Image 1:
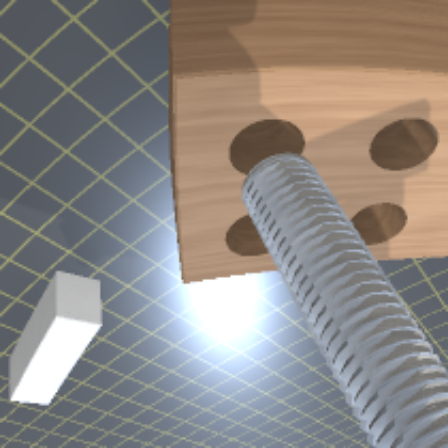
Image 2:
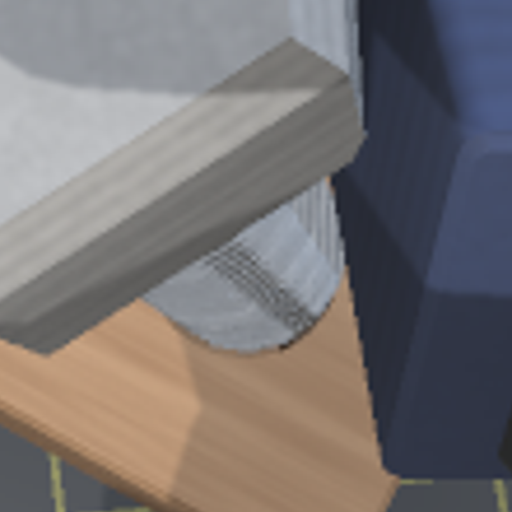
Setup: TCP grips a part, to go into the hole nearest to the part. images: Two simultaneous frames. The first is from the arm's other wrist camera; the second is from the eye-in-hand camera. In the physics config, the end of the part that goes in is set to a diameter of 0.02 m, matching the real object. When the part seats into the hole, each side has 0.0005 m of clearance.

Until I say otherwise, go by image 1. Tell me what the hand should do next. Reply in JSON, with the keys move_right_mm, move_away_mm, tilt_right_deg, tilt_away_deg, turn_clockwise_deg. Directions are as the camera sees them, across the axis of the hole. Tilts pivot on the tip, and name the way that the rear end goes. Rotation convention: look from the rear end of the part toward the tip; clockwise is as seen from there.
{"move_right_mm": -0.6, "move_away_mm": 1.7, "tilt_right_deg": -10, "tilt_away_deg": 3, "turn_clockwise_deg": 0}
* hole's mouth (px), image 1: (267, 148)
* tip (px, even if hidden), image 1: (277, 182)
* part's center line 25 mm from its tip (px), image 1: (313, 243)
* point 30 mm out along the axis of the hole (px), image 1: (285, 222)
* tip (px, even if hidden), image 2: (245, 251)
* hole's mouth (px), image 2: (242, 260)
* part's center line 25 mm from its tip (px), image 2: (214, 211)
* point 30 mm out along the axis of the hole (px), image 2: (266, 213)
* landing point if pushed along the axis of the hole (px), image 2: (234, 274)
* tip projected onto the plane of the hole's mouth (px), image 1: (267, 144)

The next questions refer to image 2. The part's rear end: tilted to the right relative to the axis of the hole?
no
